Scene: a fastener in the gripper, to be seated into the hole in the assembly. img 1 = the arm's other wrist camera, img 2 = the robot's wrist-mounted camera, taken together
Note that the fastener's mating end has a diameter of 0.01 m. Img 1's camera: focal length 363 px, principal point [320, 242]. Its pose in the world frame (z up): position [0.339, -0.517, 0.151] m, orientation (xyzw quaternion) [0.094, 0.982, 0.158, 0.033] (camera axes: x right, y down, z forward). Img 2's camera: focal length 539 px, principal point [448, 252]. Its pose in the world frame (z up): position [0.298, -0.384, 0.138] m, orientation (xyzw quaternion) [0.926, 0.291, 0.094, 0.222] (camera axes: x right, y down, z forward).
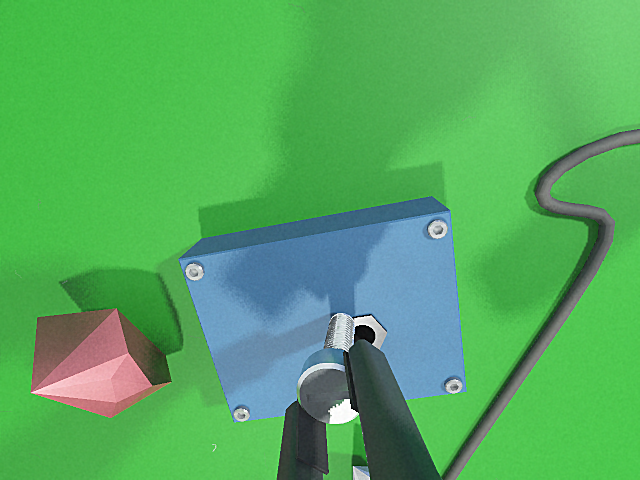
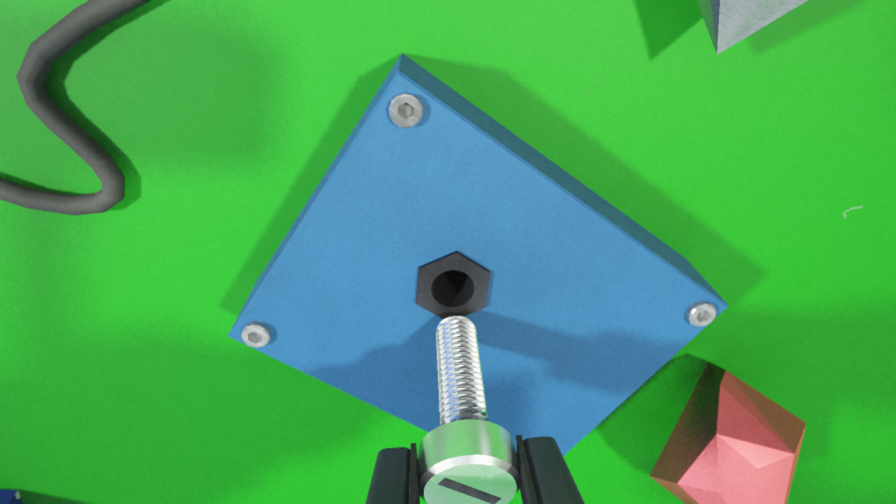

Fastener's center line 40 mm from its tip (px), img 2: [469, 477]
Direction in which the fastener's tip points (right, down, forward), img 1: [0.13, -0.24, 0.96]
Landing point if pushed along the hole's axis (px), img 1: [342, 321]
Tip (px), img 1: [342, 324]
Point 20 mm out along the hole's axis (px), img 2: [457, 339]
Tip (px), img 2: [455, 329]
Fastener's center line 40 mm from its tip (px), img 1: [331, 390]
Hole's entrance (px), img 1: [362, 336]
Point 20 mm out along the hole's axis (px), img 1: [366, 369]

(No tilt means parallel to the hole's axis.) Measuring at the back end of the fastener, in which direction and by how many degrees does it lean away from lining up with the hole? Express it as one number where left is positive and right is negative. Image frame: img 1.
+5°

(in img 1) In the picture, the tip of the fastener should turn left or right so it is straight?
left
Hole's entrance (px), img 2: [452, 289]

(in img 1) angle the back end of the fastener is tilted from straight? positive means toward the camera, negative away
+5°

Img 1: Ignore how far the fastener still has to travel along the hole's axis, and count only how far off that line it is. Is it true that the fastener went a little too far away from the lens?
No

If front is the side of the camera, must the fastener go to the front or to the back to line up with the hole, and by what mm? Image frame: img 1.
To the back, 7 mm.
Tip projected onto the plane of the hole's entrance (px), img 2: [455, 324]
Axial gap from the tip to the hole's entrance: 2 mm

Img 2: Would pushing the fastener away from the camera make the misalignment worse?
Yes

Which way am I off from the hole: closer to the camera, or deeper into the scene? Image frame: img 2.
Deeper into the scene.
